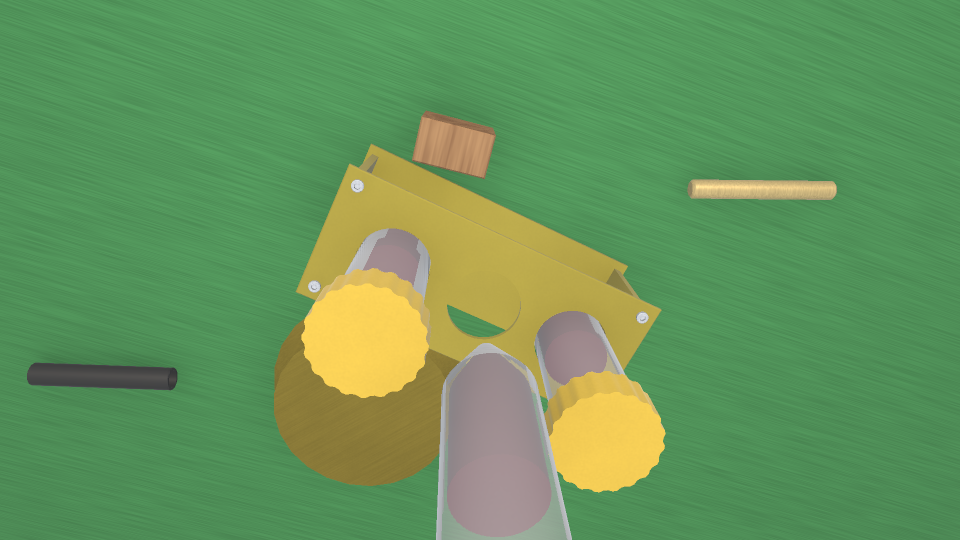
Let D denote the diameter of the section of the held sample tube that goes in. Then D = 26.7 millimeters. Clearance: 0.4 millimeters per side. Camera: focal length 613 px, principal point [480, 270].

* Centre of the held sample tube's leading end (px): [486, 352]
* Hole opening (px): [483, 305]
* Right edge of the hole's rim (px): [520, 303]
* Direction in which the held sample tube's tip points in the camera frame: [-0.04, -0.37, 0.93]
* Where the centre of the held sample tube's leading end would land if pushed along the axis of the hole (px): [483, 305]

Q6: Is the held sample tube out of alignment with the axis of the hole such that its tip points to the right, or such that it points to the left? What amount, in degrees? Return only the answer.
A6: 1° left

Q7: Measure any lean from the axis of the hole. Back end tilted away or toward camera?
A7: away

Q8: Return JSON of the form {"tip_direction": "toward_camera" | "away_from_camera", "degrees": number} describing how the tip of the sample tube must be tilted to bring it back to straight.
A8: {"tip_direction": "away_from_camera", "degrees": 3}
